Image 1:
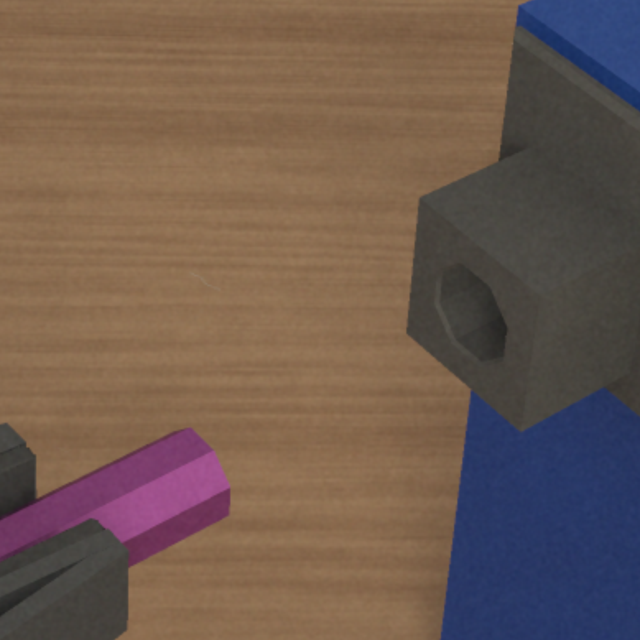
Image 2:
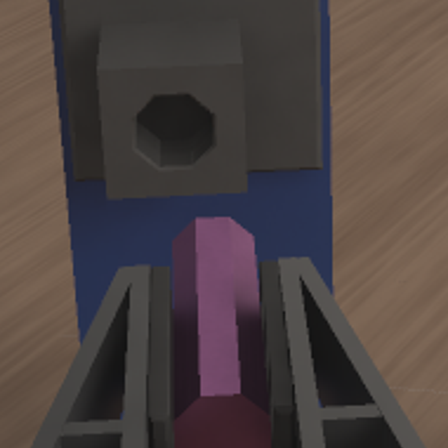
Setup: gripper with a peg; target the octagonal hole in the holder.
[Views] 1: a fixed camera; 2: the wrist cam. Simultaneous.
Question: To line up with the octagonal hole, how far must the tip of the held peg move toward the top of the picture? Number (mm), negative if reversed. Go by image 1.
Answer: 1.9
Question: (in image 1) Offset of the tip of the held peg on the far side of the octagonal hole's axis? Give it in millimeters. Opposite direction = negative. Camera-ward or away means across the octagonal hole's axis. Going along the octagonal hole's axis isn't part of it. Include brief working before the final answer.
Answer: Image 1: tip at x=201, y=473, octagonal hole at x=470, y=315
Image 2: tip at x=213, y=253, octagonal hole at x=173, y=132
Let g be the gap along the axis, d the offset away from image 1's camera, and s the offset downward in image 1
s ≈ 1.9 mm
In image 1 it looks 27.7 mm out along the axis: 0.84 g + 0.54 d = 27.7
In image 2 it looks 4.2 mm across the axis (right is positive): -0.59 d + 0.81 s = 4.2
Solving: g = 35.9 mm, d = -4.5 mm
Final answer: -4.5
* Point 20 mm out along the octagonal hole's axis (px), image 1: x=310, y=395
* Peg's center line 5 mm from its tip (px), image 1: x=154, y=496
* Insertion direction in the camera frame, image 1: [0.75, -0.37, 0.55]
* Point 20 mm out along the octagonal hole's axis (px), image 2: x=174, y=205
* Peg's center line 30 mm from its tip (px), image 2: x=221, y=415
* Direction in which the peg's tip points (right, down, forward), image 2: [-0.09, -0.43, 0.90]
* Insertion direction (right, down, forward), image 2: [-0.09, -0.43, 0.90]
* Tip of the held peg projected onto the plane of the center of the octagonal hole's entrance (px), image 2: x=207, y=114
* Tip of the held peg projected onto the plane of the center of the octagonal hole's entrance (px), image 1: x=500, y=321
